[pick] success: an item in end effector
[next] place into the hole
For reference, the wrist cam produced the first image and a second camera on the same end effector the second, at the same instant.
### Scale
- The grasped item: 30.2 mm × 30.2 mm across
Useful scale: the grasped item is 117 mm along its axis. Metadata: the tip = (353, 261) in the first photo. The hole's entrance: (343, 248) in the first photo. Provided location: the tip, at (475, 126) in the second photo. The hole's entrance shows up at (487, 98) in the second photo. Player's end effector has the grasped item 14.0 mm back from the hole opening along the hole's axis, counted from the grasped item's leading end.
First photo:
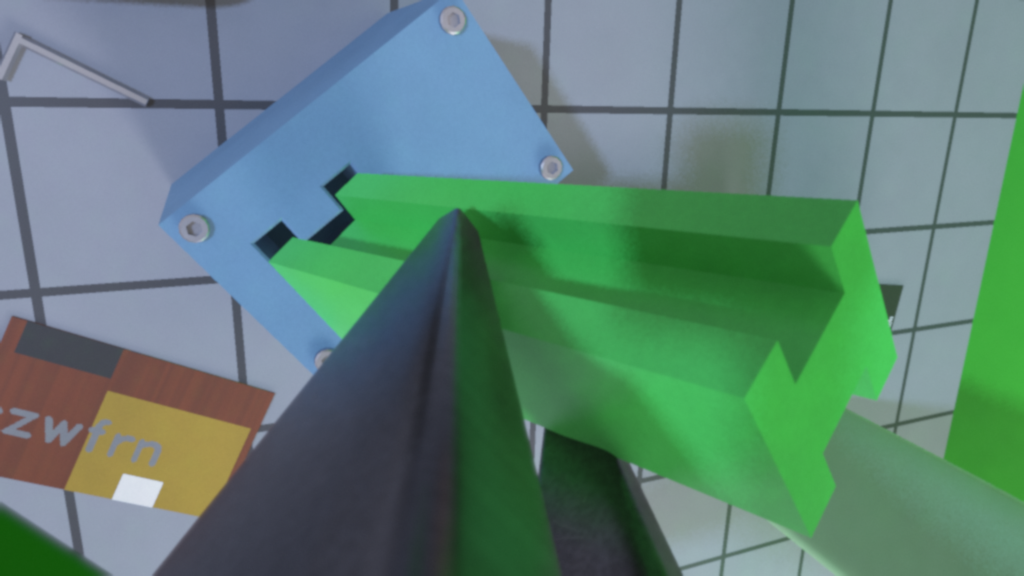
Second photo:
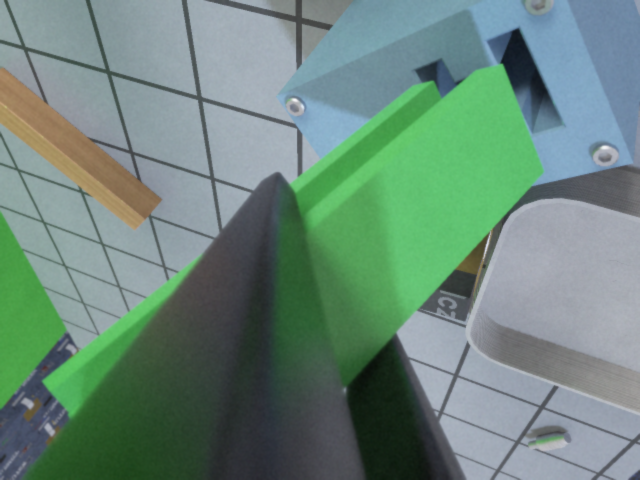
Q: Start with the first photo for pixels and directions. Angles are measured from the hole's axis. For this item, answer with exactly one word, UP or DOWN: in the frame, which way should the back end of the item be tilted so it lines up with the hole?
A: DOWN
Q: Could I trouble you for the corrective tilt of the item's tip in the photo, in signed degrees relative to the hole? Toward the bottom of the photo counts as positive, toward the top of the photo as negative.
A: -4°
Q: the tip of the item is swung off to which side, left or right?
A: left
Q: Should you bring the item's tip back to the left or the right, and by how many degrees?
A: The right, 19°
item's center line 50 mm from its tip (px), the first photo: (484, 292)
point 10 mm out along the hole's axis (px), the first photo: (350, 257)
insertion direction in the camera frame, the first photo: [-0.39, -0.26, 0.88]
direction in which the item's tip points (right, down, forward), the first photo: [-0.67, -0.15, 0.73]
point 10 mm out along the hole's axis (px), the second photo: (479, 118)
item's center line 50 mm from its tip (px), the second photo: (354, 238)
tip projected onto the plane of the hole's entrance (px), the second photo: (487, 98)
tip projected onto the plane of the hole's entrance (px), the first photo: (343, 249)
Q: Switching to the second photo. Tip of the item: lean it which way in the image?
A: Left
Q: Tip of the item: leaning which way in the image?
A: Right
